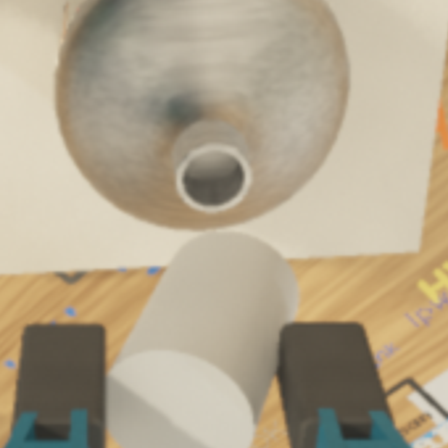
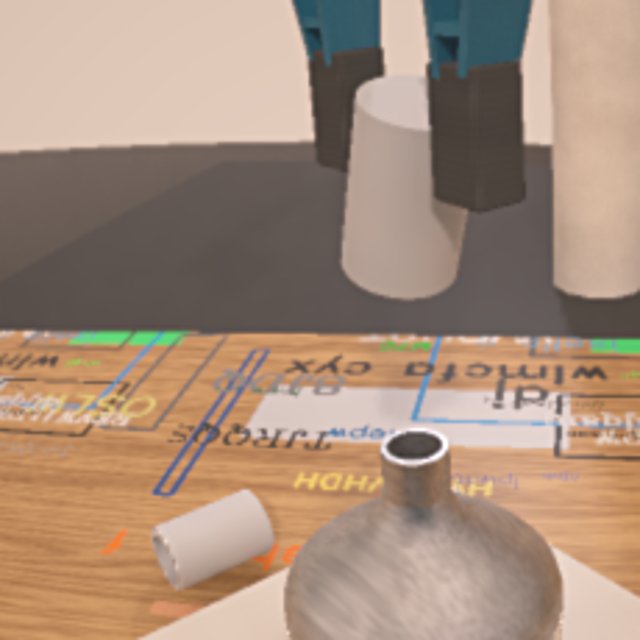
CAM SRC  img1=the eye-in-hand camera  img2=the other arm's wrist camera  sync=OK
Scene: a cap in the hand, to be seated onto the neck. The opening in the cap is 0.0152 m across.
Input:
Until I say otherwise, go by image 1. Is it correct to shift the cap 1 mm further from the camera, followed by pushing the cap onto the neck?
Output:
No. Swing the cap's tail end 17.5° to the right and 4.5° further from the camera, pivoting on its leading end. Then make that move, and slide it straight on.
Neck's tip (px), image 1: x=213, y=179
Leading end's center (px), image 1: x=231, y=290
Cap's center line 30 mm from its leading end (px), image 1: x=177, y=412
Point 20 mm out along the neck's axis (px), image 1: x=222, y=238
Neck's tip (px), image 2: x=414, y=445
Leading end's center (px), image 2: x=399, y=264
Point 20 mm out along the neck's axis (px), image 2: x=408, y=349
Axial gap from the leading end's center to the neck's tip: 36 mm
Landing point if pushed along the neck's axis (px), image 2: x=410, y=447
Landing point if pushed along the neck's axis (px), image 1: x=213, y=175
